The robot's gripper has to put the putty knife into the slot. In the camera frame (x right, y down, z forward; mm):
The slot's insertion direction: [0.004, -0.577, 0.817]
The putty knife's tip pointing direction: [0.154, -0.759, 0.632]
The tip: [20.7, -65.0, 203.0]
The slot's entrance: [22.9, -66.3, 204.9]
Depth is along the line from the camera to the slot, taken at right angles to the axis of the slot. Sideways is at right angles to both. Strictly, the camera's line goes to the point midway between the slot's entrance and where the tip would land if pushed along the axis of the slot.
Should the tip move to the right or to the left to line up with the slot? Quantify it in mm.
right, 2 mm
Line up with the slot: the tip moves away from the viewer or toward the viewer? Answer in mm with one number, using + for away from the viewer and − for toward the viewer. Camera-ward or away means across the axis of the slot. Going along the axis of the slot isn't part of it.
1
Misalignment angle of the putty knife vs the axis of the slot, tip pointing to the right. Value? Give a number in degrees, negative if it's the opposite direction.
13
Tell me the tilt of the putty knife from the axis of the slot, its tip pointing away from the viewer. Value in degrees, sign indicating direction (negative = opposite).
-12
